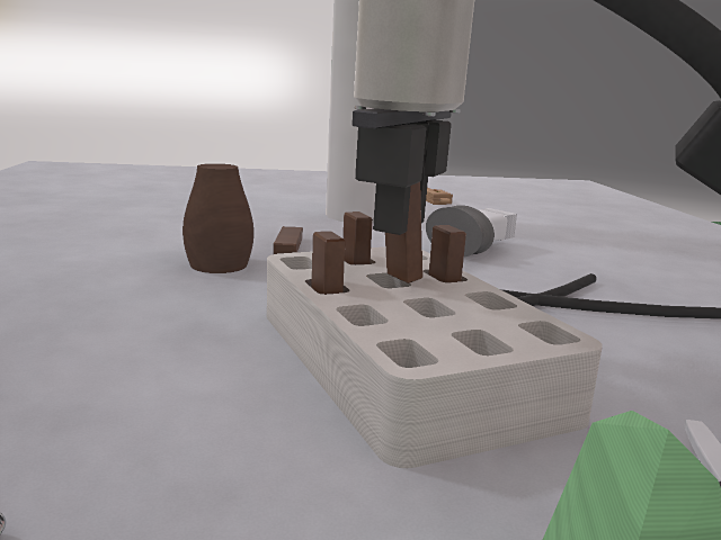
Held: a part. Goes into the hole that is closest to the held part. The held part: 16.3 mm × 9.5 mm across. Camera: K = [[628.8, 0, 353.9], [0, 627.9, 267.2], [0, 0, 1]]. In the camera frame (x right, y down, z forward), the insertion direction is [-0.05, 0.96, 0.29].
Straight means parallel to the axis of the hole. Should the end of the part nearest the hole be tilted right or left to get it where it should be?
left

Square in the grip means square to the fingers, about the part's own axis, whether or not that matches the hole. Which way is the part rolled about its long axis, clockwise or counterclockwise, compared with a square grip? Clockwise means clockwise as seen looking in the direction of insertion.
Clockwise

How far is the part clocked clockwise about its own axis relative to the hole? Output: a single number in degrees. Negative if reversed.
-11

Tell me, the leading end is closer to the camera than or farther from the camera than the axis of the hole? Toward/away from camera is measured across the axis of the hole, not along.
Farther

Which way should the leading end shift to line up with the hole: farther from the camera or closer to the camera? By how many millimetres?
3 mm closer
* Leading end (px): (404, 276)
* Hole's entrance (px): (388, 280)
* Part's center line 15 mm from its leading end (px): (403, 247)
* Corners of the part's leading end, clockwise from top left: (388, 274), (401, 270), (420, 279), (408, 283)
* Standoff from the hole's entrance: 1 mm
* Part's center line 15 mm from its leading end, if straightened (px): (407, 246)
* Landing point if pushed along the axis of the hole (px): (404, 279)
